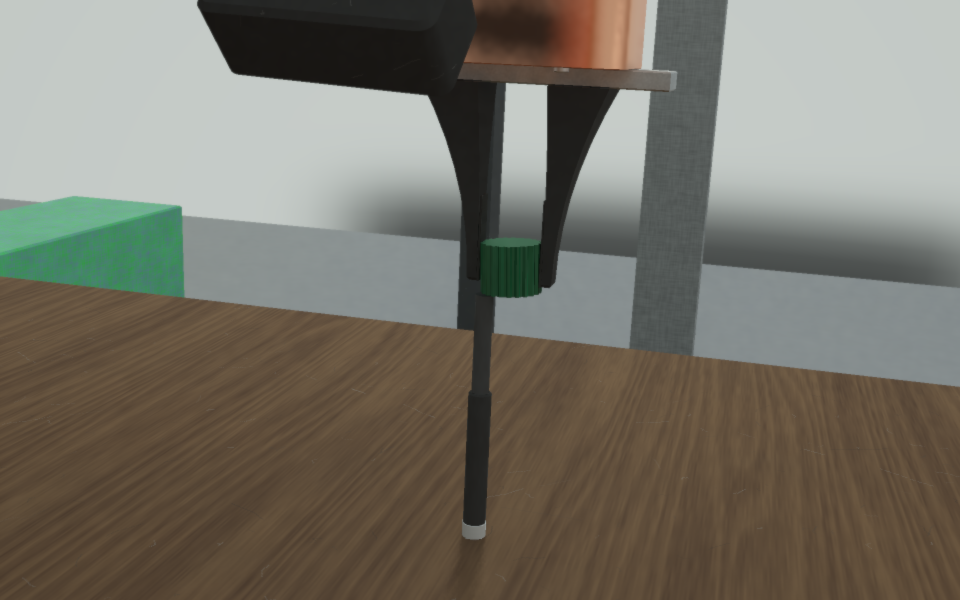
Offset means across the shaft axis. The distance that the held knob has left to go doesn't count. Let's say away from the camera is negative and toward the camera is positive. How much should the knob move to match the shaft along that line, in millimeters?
+3 mm
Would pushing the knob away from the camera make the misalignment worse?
Yes
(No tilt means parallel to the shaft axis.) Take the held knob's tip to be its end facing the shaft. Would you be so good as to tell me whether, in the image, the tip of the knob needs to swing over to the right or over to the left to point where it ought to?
It needs to swing 3° over to the left.
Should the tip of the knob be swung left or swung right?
It should be swung left.
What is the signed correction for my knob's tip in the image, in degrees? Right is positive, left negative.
-3°
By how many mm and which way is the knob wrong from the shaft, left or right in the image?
9 mm right
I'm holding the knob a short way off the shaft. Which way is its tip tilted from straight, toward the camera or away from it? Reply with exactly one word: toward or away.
toward
